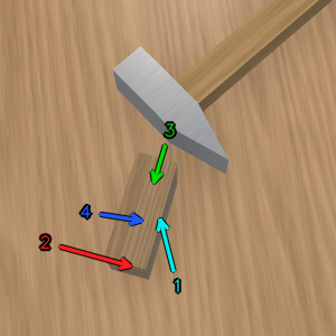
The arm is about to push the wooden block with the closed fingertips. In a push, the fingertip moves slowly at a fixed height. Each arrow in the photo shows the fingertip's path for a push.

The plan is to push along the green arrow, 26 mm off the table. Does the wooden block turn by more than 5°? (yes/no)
no
